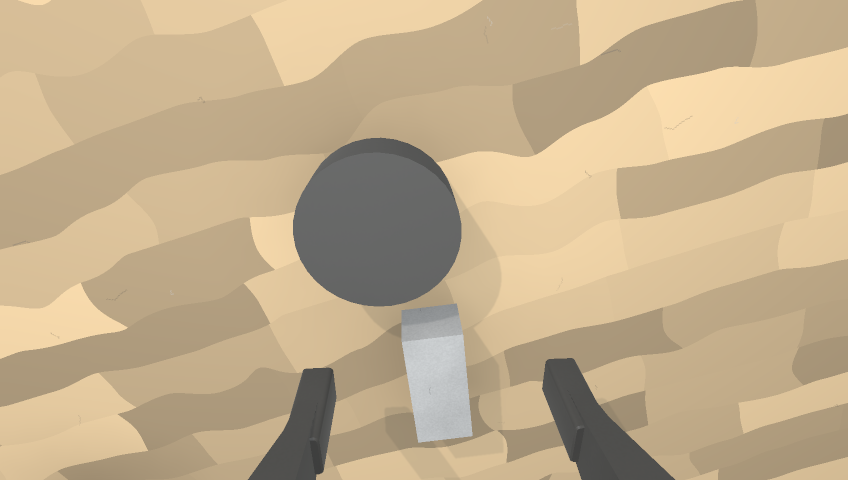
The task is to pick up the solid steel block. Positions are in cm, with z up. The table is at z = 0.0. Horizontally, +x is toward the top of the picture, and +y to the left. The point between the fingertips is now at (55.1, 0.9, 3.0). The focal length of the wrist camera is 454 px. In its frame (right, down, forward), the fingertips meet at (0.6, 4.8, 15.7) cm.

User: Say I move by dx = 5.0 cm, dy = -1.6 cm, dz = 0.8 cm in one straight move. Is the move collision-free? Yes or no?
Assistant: Yes

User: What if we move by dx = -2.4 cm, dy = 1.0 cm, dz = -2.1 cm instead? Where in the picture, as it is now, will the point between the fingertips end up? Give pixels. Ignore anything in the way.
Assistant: (410, 389)
